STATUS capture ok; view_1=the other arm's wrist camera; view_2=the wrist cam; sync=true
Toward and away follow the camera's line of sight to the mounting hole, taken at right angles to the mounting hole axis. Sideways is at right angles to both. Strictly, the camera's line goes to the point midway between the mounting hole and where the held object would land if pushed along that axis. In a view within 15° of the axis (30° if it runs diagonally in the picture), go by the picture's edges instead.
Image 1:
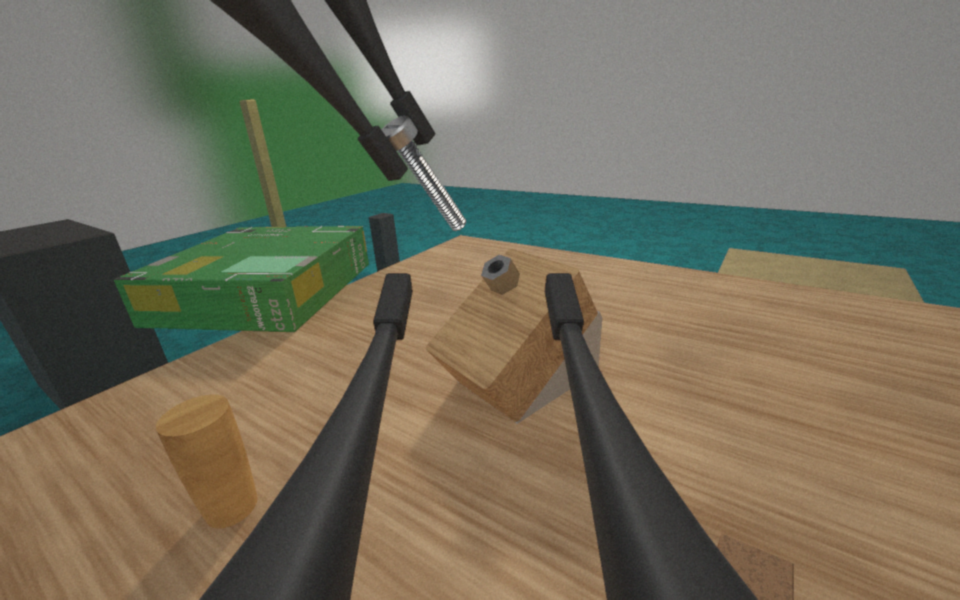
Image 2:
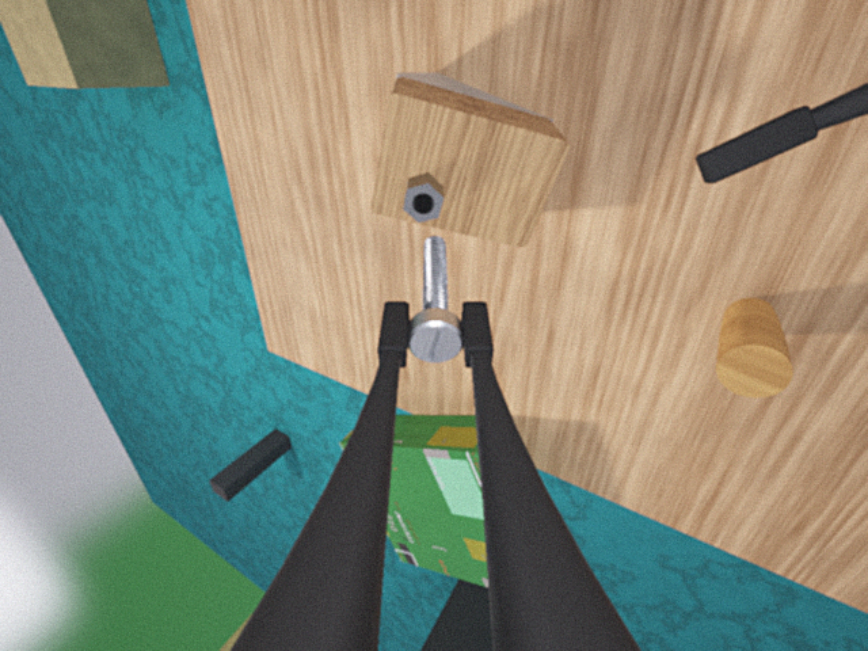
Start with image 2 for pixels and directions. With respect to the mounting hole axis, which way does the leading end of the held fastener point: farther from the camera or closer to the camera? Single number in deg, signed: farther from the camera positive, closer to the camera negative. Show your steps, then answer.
If it were straight, the held fastener would be seen about 29° from end-on
It's seen about 30° from end-on
Its back end leans 30 - 29 = 1° farther from the camera, so its leading end points closer to the camera
So: -1

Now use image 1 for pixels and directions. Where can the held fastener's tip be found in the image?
(459, 224)

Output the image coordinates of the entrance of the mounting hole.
(495, 266)

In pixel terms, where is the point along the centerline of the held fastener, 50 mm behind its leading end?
(396, 133)

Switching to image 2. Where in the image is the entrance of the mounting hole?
(423, 203)

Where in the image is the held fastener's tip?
(435, 244)

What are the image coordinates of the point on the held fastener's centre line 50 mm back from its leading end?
(435, 336)

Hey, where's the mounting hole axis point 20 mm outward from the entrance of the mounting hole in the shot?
(422, 225)

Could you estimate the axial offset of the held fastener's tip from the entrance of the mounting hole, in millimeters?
35.7 mm

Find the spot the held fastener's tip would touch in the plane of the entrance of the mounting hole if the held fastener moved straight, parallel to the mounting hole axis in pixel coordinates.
(435, 203)

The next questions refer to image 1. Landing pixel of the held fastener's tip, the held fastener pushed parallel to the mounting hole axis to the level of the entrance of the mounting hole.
(491, 274)
